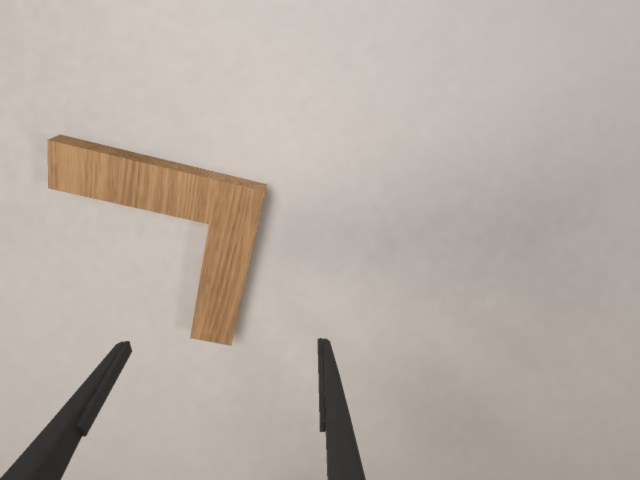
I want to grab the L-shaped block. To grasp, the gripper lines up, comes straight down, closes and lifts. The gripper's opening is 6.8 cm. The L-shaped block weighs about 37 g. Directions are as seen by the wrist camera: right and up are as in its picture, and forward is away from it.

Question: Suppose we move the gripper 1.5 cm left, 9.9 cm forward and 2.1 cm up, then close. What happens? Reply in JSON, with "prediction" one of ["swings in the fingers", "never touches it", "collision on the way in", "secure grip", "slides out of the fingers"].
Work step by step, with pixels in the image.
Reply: Open fingertips: (179, 268) and (293, 267)
Their height above the table: 0.5 cm
Way in: clear.
The fingers overlap it by 0.7 cm from their tips.
Width at the pads: 2.7 cm
Once gripped, the pads press on it about 10° from head-on.
Weight: about 37 g
Center of mass: (189, 230), 3.1 cm horizontally from the middle of where it's gripped
The pads can hold that.
Answer: {"prediction": "secure grip"}

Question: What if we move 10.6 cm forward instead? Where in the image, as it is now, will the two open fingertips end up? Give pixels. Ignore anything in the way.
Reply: (207, 302) and (318, 301)

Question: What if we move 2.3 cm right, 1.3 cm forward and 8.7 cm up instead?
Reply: (205, 119) and (376, 118)
